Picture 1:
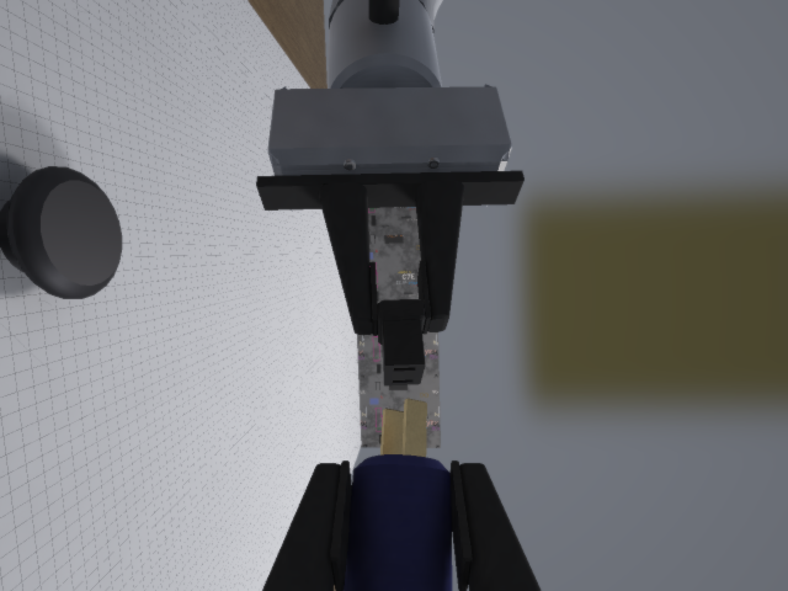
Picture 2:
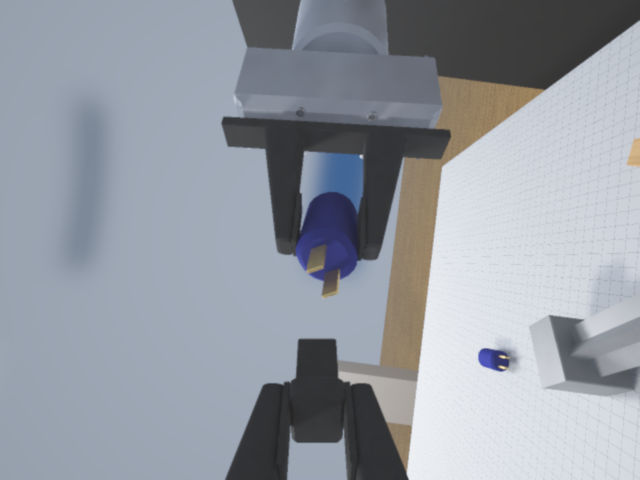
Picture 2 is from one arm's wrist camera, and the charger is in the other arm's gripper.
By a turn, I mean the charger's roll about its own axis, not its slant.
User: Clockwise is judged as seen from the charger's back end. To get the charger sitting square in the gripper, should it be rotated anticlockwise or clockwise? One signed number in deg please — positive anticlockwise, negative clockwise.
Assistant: 29
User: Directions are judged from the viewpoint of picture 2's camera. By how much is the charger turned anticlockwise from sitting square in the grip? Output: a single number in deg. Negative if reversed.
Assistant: 29
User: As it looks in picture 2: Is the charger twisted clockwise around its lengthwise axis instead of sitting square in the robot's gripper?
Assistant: No
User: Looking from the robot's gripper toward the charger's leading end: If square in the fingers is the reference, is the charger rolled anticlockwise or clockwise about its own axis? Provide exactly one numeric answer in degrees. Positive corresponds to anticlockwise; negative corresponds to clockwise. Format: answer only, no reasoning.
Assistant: -29
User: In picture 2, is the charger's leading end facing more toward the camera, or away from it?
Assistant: Toward
